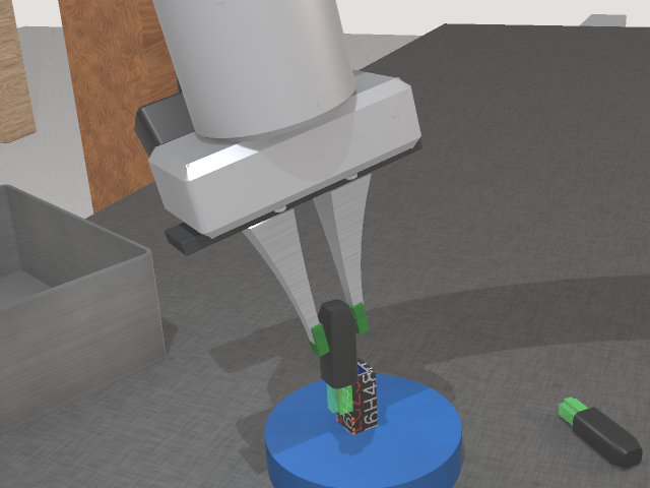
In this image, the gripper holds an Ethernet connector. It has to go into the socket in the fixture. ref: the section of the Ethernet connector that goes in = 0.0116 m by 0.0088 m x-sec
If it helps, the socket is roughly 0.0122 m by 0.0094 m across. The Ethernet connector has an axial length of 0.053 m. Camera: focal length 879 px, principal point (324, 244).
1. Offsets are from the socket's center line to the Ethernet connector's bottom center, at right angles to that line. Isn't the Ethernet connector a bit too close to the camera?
Yes

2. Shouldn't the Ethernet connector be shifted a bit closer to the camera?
No

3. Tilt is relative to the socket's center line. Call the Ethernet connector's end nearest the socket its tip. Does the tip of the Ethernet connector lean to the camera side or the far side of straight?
It leans to the camera side, by 3°.

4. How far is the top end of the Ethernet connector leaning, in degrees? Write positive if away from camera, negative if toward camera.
+3°

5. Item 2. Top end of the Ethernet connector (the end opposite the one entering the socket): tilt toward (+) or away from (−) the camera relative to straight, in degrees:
-3°

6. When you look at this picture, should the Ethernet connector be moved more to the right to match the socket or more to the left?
right

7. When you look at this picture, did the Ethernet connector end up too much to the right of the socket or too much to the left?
left

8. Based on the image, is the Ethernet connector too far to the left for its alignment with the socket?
Yes
